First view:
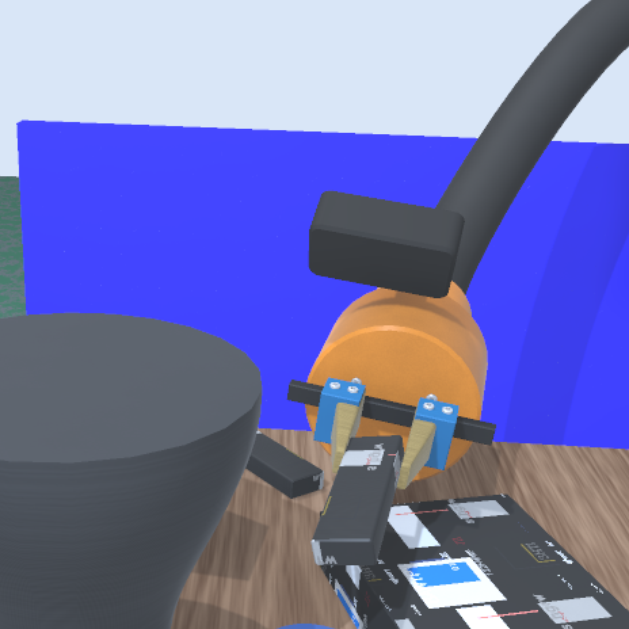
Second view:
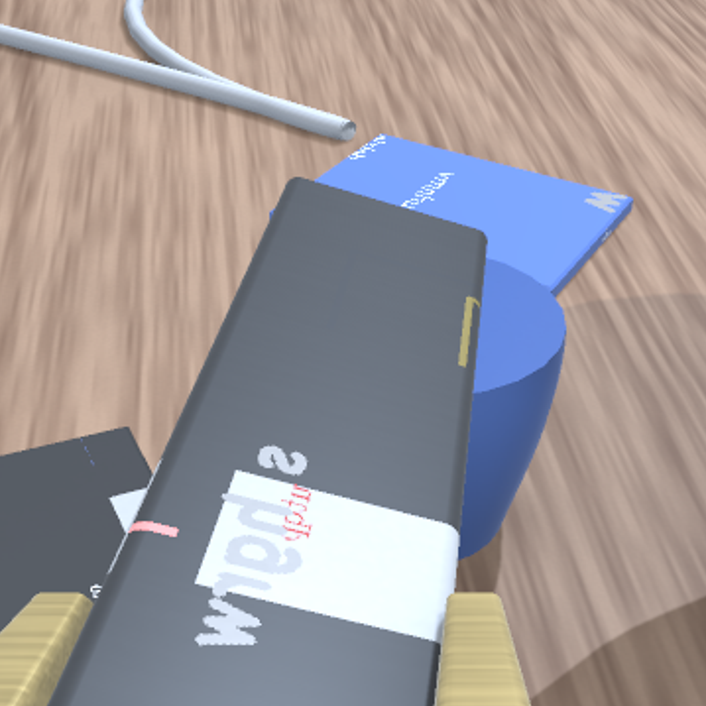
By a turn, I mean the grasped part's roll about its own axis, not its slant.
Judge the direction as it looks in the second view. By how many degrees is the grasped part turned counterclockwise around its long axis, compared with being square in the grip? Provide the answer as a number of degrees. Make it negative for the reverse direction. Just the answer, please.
-18
